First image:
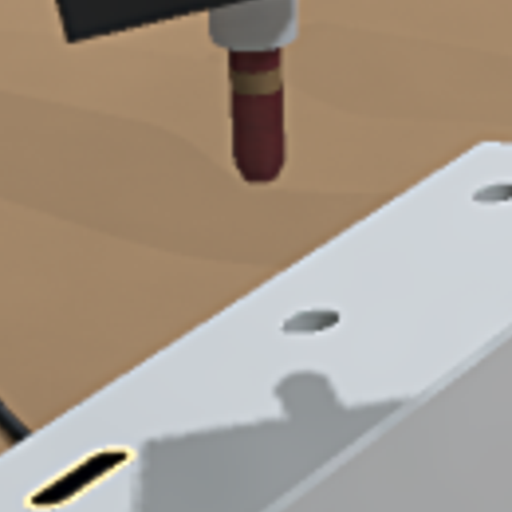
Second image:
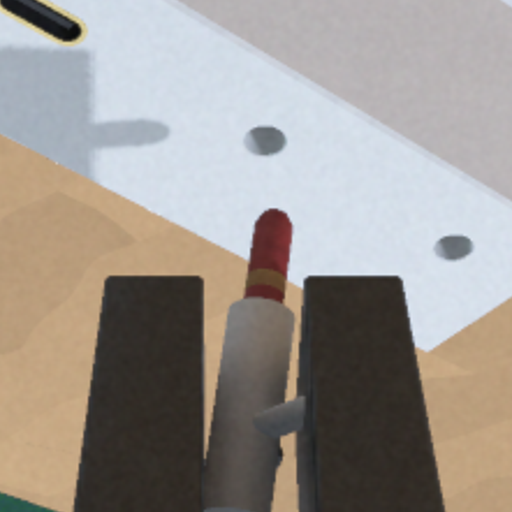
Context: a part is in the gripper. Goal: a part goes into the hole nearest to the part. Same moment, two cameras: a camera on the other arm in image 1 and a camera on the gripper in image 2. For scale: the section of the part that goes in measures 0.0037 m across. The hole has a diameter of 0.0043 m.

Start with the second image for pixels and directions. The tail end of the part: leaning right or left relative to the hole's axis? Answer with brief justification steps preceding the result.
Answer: Tip at (275, 216)
20 mm back along its center line: (249, 403)
If it were straight, that would be at (281, 389)
The difference has a component of 32.8 px left
At about 11.44 px/mm, that's 32.8 / 11.44 = 2.9 mm
Its tail end leans asin(2.9 / 20) = 8° that way, so its tip points right
Answer: Left

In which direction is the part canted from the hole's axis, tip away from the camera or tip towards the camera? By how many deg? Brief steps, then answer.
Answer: If it were straight, the part would be seen about 49° from end-on
It's seen about 56° from end-on
Its tail end leans 56 - 49 = 7° away from the camera, so its tip points towards the camera
Answer: Towards, 7°

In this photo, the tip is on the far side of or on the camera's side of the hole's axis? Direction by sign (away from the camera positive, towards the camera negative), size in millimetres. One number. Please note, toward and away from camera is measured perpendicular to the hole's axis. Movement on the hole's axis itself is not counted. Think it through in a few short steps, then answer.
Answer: The second image: tip at (275, 216), hole at (264, 141)
The first image: tip at (260, 176), hole at (310, 321)
Let g be the gap along the axis, d the offset away from the second image's camera, and s the offset to the right in the second image
s ≈ 0.8 mm
In the second image it looks 7.1 mm out along the axis: 0.72 g + 0.7 d = 7.1
In the first image it looks -1.6 mm across the axis (right is positive): 1.0 d - 0.05 s = -1.6
Solving: g = 11.4 mm, d = -1.6 mm
Answer: -1.6

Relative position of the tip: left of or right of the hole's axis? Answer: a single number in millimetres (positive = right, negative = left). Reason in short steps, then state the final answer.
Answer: Tip at (275, 216), hole at (264, 141)
Gap along the axis ≈ 11.4 mm
Pushed straight in, it lands at (272, 130)
Its miss has a component of 8.0 px right
Scale that way ≈ 9.95 px/mm
Offset = 8.0 / 9.95 = 0.8 mm
Answer: 0.8
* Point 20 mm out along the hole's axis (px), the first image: (260, 60)
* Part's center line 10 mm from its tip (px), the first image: (254, 47)
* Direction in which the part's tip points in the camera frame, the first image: [0.08, 0.91, 0.42]
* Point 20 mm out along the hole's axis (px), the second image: (269, 297)
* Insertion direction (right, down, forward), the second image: [0.00, -0.76, 0.65]
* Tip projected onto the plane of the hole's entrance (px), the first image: (288, 321)
